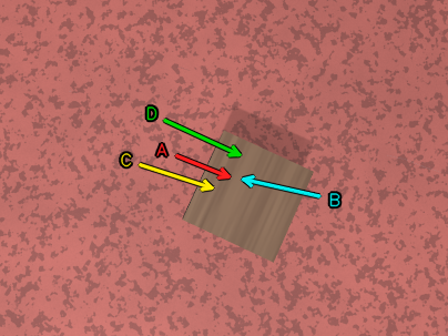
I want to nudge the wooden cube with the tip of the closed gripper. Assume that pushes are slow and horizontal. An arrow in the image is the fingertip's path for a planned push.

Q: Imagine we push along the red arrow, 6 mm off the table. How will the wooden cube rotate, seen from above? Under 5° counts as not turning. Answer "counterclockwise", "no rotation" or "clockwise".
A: clockwise
